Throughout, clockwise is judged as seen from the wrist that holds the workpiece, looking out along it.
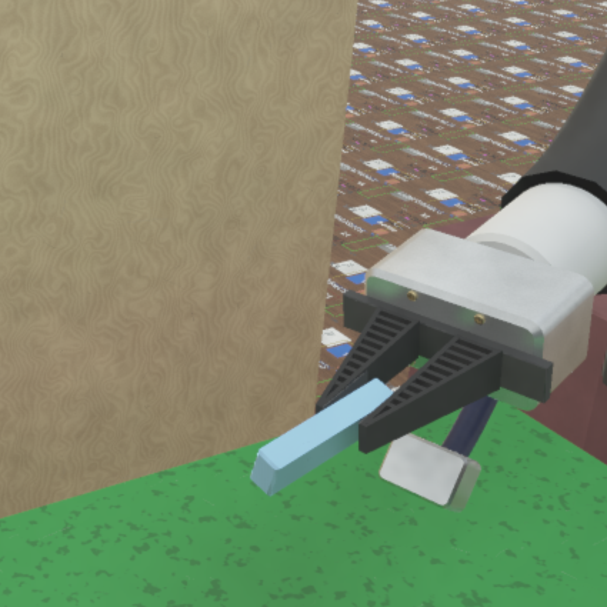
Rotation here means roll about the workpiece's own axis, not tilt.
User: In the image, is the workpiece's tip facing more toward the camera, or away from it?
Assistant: toward
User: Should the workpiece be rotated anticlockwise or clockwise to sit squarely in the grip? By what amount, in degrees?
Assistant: clockwise, 18°
